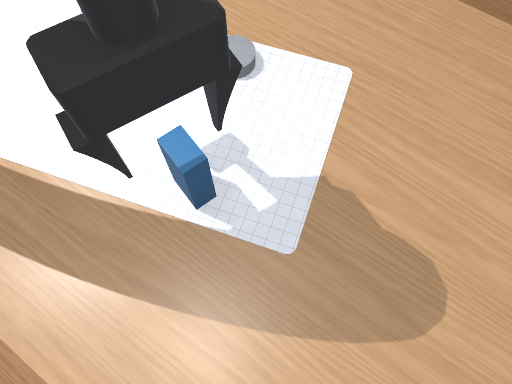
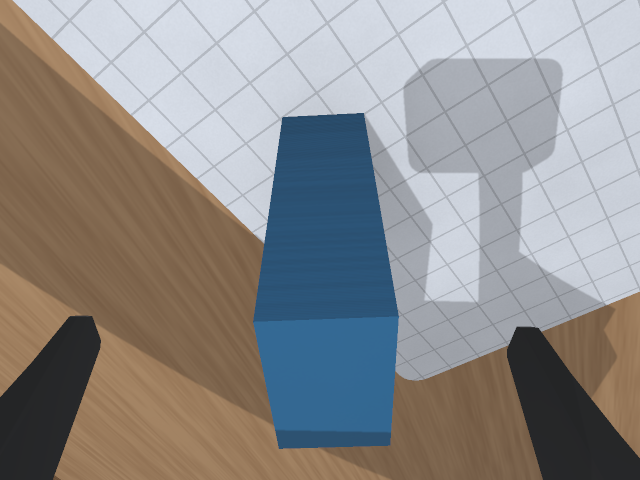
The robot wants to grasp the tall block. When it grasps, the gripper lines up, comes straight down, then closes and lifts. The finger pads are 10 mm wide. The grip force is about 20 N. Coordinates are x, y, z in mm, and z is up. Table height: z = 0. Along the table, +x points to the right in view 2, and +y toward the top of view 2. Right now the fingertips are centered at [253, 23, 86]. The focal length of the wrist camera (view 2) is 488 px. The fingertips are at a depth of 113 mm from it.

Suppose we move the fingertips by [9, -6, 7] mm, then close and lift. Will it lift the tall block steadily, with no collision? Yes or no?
Yes
